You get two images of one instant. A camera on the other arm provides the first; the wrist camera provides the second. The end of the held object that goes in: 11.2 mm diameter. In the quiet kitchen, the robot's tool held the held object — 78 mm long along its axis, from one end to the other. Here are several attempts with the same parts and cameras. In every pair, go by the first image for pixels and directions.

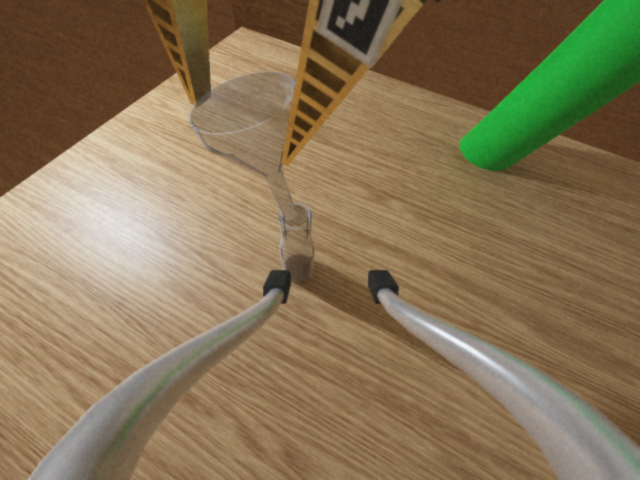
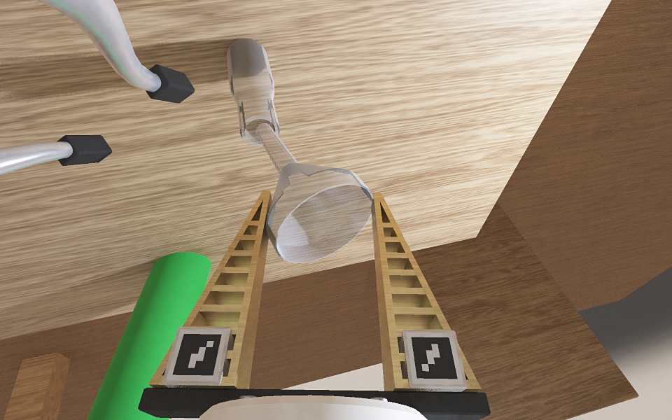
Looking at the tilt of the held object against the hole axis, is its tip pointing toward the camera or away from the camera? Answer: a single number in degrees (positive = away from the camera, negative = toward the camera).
-8

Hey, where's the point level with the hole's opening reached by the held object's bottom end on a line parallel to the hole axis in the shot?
(290, 217)

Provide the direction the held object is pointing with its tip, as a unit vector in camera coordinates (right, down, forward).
[0.18, 0.57, 0.80]

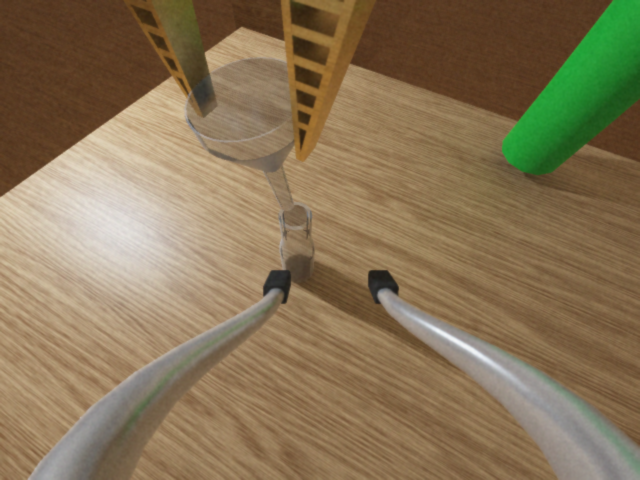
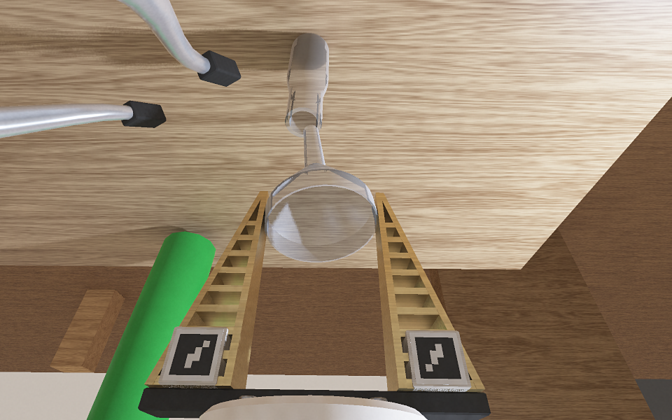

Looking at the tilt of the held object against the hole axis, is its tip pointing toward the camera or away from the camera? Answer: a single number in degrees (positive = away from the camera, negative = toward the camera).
2

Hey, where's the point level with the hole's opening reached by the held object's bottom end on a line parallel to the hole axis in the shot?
(288, 213)

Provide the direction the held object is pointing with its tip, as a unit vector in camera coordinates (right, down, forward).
[0.11, 0.44, 0.89]

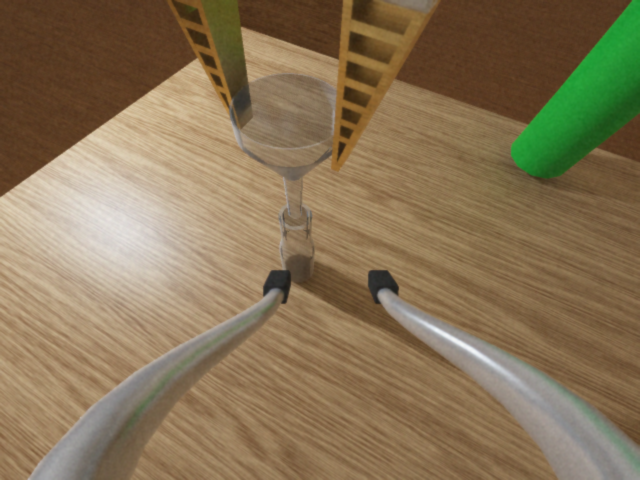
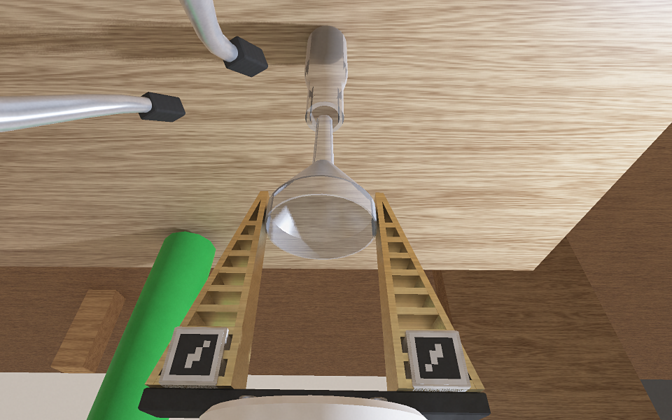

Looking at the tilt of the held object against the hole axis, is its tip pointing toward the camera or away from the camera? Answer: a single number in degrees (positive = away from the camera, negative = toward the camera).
0

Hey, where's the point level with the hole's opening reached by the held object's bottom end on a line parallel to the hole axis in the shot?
(295, 215)

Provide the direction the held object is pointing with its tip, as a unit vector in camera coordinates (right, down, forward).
[-0.05, 0.48, 0.87]
